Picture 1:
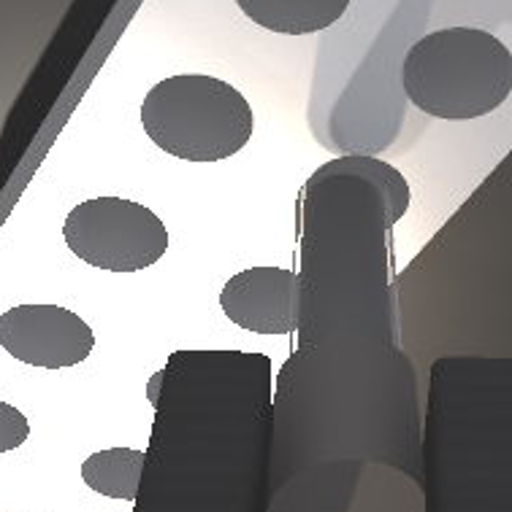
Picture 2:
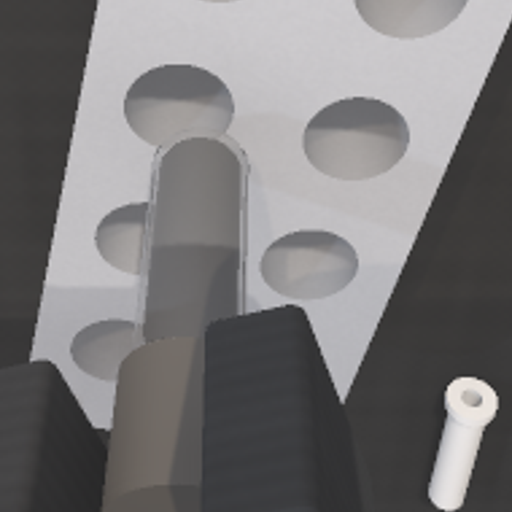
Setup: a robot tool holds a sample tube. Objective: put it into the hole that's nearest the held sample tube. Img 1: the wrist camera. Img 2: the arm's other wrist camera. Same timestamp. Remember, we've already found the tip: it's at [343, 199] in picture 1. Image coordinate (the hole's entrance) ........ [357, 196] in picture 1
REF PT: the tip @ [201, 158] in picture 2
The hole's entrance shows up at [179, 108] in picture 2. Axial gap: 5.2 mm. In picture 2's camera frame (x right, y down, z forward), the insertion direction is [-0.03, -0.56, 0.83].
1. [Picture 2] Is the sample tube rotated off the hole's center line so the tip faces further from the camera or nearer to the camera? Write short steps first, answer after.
If it were straight, the sample tube would be seen about 40° from end-on
It's seen about 46° from end-on
Its back end leans 46 - 40 = 6° further from the camera, so its tip points nearer to the camera
Answer: nearer

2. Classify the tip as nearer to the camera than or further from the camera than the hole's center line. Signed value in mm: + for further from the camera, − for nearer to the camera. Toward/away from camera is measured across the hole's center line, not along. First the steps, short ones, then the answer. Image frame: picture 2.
Picture 2: tip at [201, 158], hole at [179, 108]
Picture 1: tip at [343, 199], hole at [357, 196]
Let g be the gap along the axis, d the offset away from picture 2's camera, and s the offset to the right in picture 2
s ≈ 2.9 mm
In picture 2 it looks 5.7 mm out along the axis: 0.61 g + 0.79 d - 0.01 s = 5.7
In picture 1 it looks 0.4 mm out along the axis: 0.66 g - 0.71 d - 0.26 s = 0.4
Solving: g = 5.2 mm, d = 3.2 mm
Answer: 3.2
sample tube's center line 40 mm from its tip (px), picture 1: [347, 475]
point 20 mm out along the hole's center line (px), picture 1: [350, 316]
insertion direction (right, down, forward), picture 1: [-0.03, -0.56, 0.83]
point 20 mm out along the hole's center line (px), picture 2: [171, 225]
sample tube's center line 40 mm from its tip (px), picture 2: [180, 480]
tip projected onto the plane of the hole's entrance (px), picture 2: [202, 130]
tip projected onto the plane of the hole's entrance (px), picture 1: [345, 171]

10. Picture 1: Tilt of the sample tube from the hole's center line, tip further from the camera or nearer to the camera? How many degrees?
further, 5°

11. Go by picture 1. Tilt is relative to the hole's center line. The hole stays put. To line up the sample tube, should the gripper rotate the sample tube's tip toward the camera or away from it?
Rotate the tip 5° toward the camera.
